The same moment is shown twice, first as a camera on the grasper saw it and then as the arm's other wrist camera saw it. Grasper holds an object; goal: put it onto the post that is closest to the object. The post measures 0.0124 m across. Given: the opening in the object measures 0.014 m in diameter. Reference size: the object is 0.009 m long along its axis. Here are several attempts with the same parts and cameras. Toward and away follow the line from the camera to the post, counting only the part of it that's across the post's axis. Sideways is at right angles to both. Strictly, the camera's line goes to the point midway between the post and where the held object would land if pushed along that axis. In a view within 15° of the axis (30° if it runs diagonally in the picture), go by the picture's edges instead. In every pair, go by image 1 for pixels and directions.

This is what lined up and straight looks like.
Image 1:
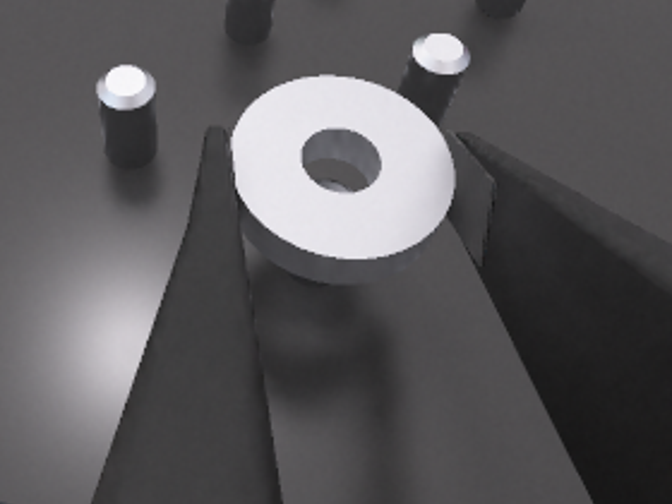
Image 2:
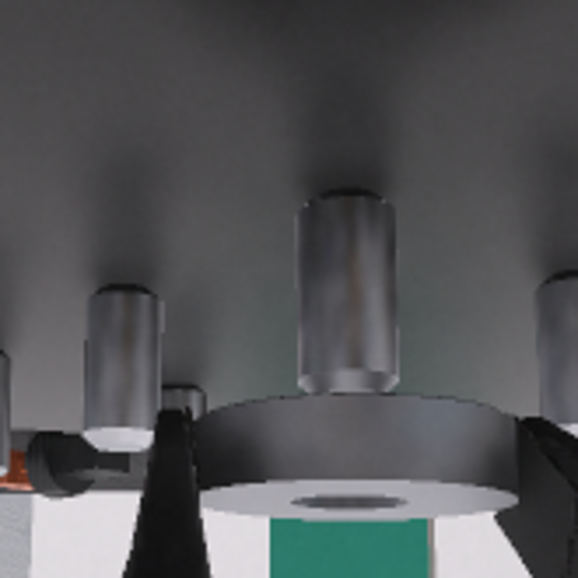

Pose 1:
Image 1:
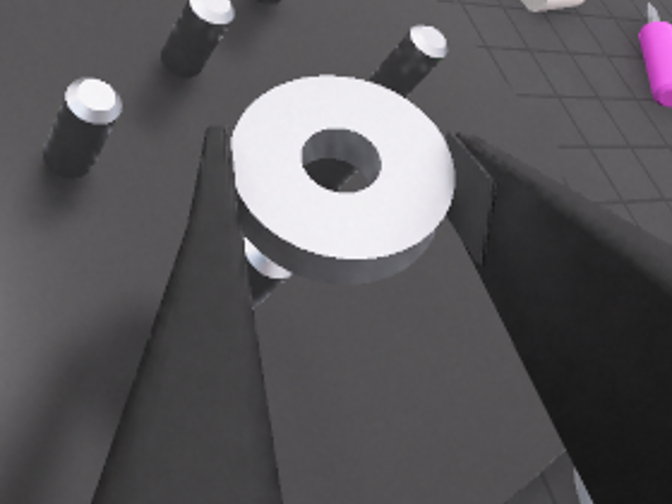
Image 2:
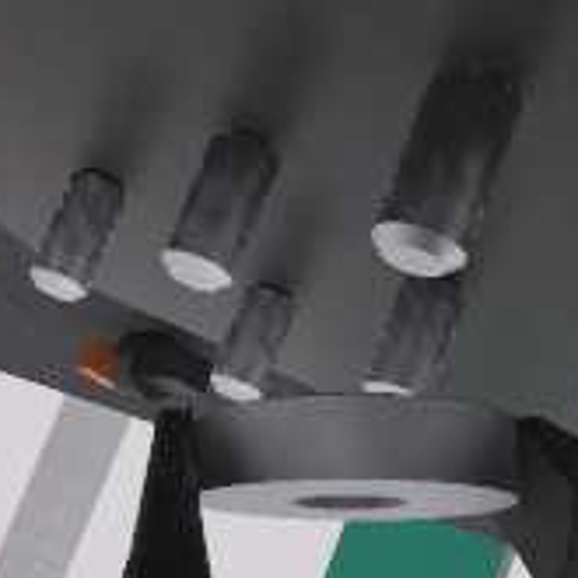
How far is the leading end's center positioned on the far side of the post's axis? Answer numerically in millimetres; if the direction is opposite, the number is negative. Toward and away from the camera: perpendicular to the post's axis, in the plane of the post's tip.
+0.1

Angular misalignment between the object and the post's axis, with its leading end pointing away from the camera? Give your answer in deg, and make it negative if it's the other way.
+14

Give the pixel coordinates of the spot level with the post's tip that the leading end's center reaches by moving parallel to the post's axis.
(276, 246)

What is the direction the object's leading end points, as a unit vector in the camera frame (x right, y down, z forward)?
[0.00, 0.60, 0.80]

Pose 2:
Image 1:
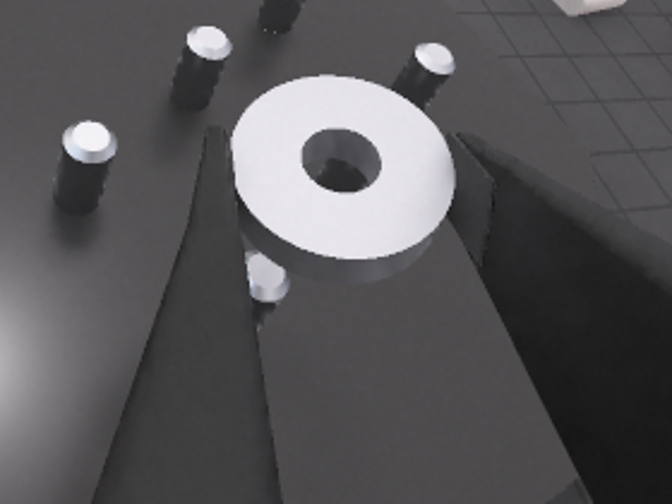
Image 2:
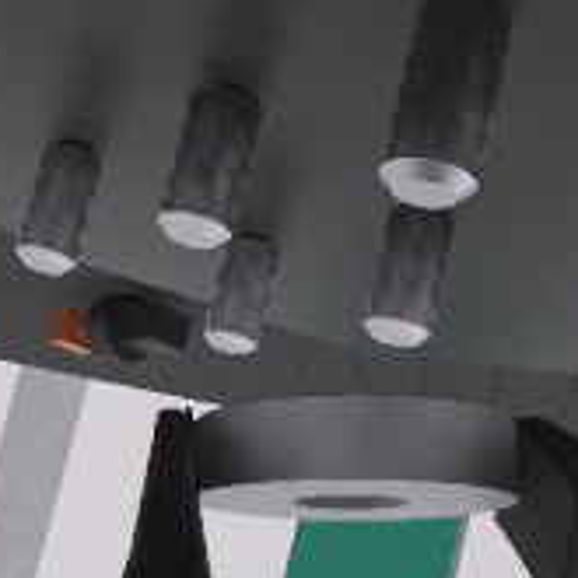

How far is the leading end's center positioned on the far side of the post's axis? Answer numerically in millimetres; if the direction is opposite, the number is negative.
+1.4

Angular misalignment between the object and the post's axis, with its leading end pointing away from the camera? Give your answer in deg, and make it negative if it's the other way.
+9

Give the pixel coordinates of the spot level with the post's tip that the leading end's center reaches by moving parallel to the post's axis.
(276, 271)

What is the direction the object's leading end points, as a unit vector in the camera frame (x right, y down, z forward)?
[0.00, 0.60, 0.80]

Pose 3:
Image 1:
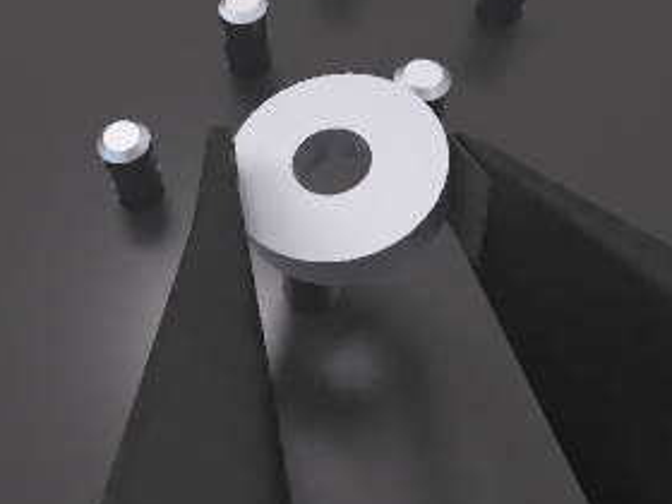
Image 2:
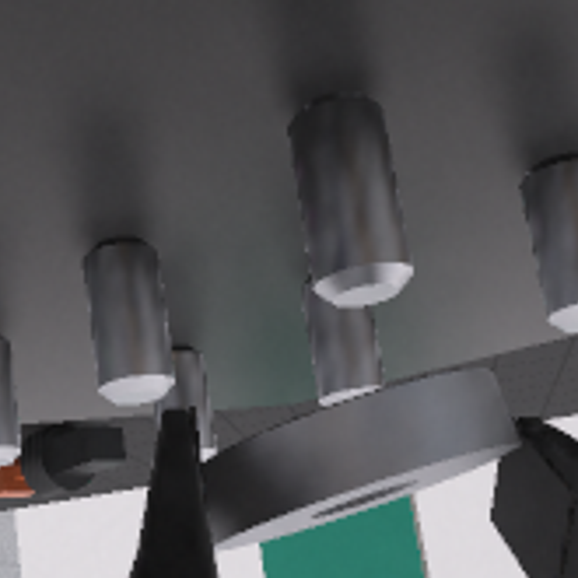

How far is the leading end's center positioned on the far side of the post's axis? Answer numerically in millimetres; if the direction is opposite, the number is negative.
+1.7

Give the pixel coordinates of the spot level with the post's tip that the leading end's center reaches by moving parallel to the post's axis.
(339, 231)

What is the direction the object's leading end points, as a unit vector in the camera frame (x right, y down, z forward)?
[0.33, 0.57, 0.76]

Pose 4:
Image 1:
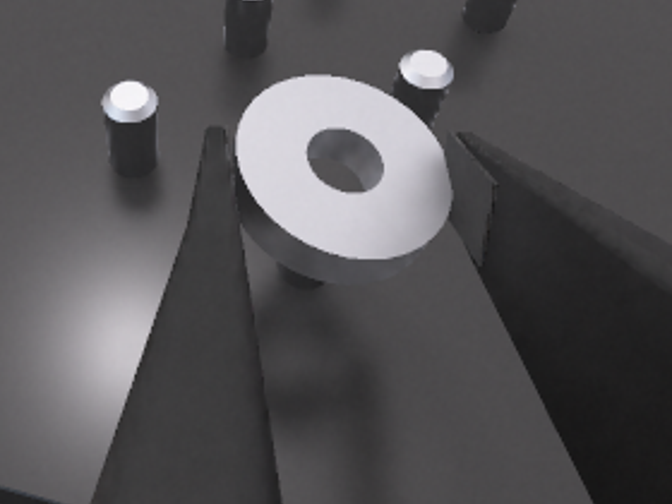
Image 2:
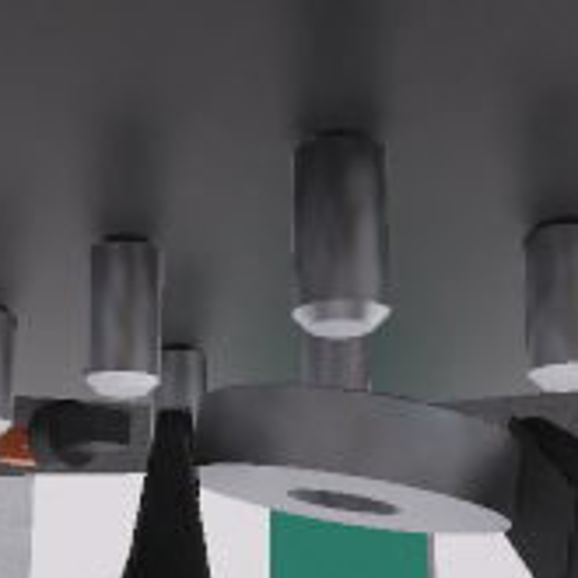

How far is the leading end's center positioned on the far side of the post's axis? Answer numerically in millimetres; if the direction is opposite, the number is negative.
-4.4

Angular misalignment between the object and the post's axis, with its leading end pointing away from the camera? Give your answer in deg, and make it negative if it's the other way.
-3

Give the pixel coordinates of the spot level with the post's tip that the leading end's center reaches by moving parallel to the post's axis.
(317, 227)

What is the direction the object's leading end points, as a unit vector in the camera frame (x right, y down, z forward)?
[-0.16, 0.60, 0.78]

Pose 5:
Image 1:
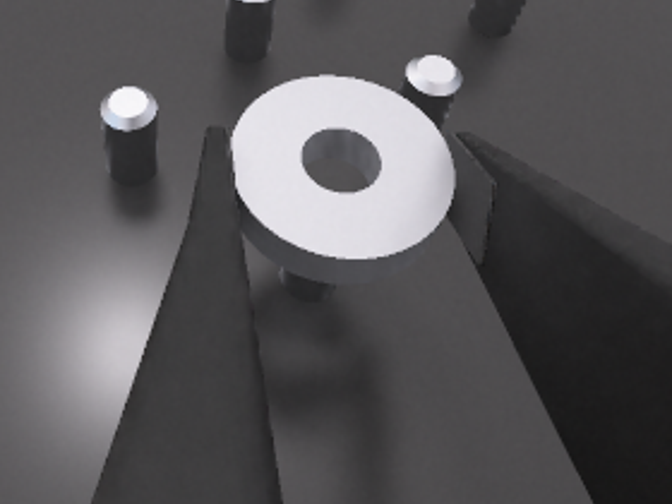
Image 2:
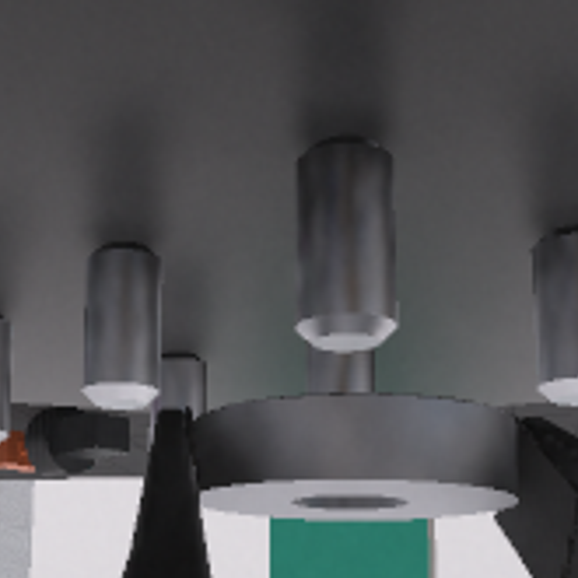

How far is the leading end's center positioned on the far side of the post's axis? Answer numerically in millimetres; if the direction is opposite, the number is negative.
+0.1

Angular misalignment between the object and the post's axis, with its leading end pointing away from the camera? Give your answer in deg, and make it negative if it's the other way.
0

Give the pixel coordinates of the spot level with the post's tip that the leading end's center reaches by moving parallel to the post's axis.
(323, 218)

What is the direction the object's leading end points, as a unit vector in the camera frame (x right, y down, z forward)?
[-0.01, 0.60, 0.80]
